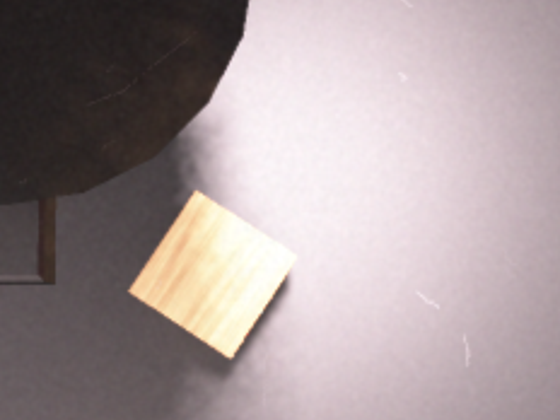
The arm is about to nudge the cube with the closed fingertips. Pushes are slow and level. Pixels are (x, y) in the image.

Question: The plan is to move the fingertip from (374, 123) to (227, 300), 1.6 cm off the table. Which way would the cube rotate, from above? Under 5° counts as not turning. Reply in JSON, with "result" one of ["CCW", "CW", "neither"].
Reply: {"result": "CW"}
